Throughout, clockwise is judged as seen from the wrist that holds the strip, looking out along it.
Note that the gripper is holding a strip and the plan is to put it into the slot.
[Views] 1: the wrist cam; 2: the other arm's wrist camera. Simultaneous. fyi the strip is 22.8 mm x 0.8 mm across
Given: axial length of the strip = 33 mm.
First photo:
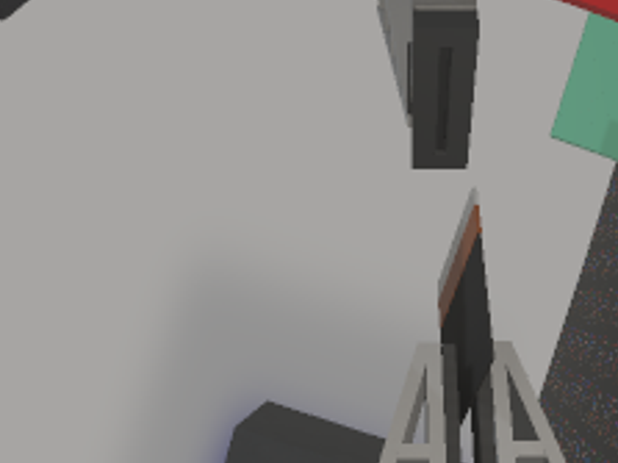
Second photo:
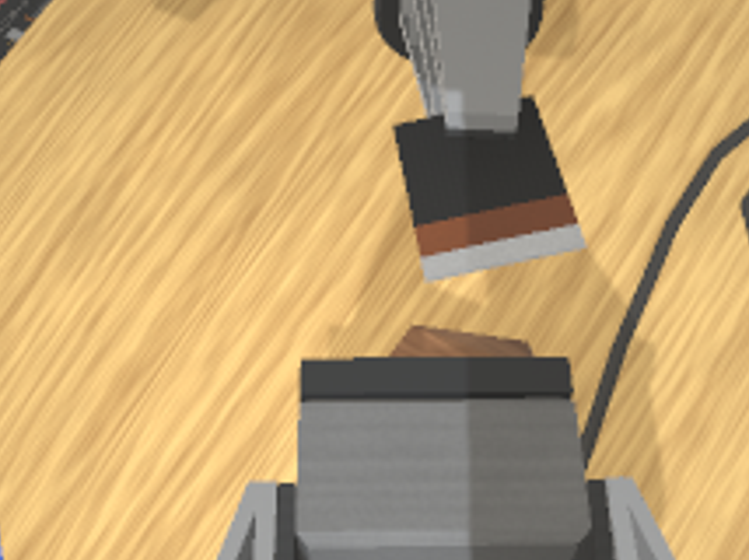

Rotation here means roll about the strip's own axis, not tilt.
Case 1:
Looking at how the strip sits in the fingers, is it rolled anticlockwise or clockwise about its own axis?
clockwise

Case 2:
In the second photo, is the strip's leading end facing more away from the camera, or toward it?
toward
